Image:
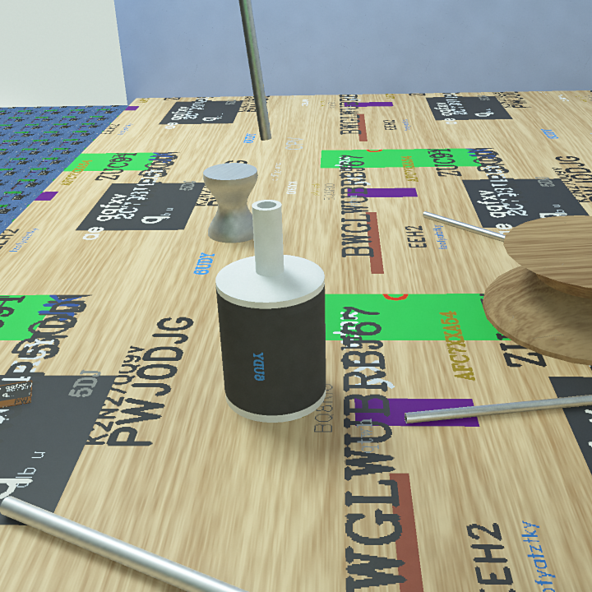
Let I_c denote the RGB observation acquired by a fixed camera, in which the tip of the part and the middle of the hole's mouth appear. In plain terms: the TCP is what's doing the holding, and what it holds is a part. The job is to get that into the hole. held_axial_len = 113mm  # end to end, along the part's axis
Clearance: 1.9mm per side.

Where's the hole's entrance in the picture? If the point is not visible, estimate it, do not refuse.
(266, 204)

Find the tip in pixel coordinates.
(266, 138)

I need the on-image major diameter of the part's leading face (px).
11 px

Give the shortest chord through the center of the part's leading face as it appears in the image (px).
3 px

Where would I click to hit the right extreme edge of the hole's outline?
(276, 204)

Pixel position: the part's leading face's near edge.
(266, 140)

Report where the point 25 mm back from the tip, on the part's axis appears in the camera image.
(256, 77)

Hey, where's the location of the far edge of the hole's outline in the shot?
(266, 201)

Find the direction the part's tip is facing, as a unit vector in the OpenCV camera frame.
[0.13, 0.89, 0.43]

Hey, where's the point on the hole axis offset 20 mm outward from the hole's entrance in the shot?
(264, 159)

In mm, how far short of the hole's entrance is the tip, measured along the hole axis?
27.8 mm

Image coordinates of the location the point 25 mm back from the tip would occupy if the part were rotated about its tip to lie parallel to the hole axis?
(263, 77)

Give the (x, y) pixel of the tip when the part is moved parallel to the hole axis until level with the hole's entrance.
(269, 202)

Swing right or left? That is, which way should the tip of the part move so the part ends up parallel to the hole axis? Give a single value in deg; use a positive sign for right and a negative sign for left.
-6

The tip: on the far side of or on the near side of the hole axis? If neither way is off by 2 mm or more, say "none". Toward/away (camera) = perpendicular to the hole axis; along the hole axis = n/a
Far side

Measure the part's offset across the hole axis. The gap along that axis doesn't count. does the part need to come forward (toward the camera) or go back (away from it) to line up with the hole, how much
forward, 3.4 mm
